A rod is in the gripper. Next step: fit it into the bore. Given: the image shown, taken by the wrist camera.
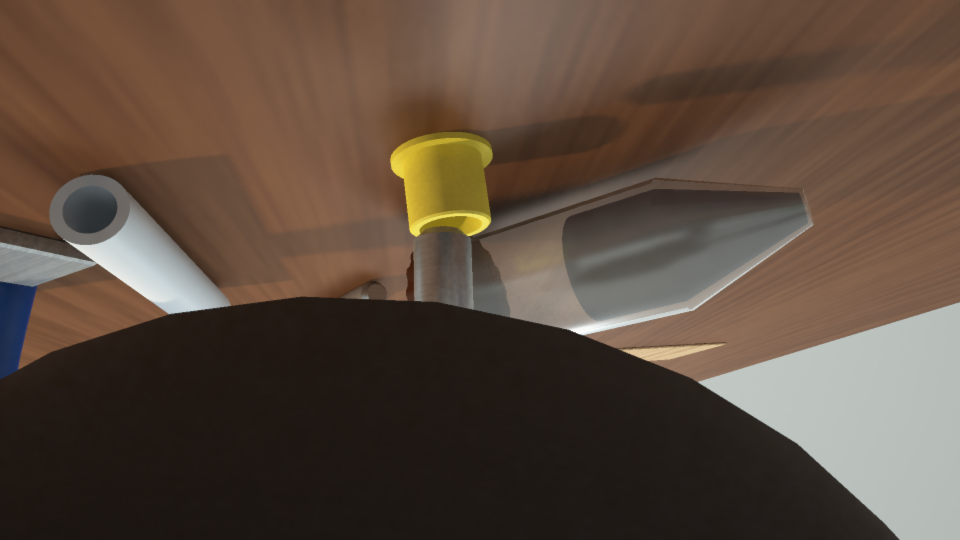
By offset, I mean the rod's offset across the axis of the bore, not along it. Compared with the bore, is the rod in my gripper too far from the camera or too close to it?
It's too close to the camera.
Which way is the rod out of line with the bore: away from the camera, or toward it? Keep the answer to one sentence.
It is out of line toward the camera.
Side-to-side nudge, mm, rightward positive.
1.5 mm
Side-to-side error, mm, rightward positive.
-1.5 mm
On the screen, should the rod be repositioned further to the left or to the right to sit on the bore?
It should be repositioned further to the right.
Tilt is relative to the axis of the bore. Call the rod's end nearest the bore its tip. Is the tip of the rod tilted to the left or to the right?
The tip is tilted to the right.
